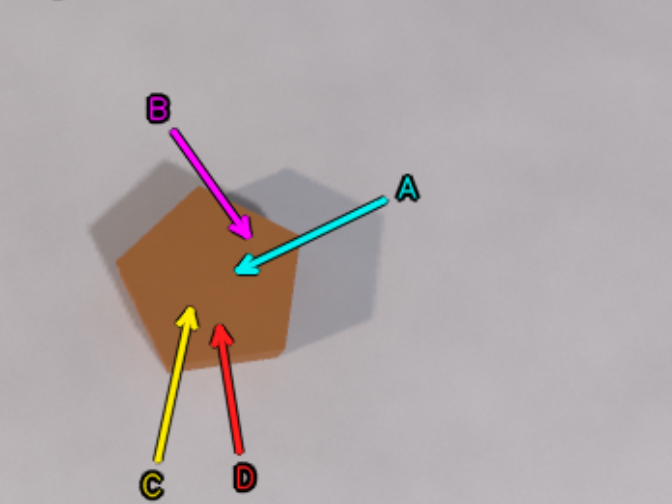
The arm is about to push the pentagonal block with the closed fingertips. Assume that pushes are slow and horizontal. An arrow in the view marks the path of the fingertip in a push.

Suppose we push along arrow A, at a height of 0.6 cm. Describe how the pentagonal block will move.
It slides along with almost no turn.
